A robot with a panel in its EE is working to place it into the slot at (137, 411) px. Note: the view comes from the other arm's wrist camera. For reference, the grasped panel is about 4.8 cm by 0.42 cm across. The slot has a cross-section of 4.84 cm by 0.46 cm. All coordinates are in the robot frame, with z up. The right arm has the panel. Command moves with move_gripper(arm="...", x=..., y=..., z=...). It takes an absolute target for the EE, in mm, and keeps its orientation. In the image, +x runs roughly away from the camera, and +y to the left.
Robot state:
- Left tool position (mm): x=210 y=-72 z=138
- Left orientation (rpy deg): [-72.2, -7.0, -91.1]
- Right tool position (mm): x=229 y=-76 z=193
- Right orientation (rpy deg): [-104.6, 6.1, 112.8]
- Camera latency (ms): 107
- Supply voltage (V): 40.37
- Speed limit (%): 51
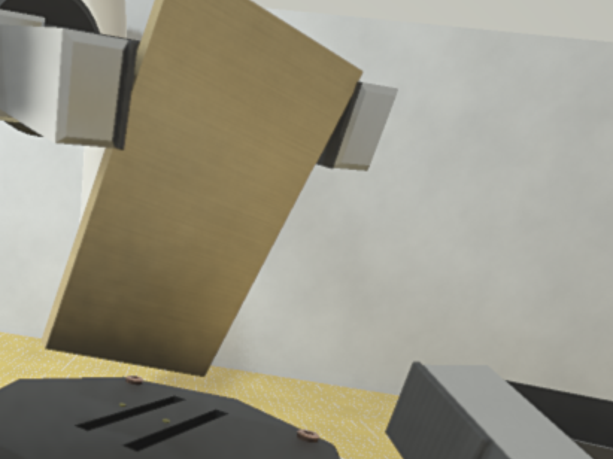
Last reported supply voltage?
40.37 V
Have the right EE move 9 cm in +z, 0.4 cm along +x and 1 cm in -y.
move_gripper(arm="right", x=233, y=-86, z=283)
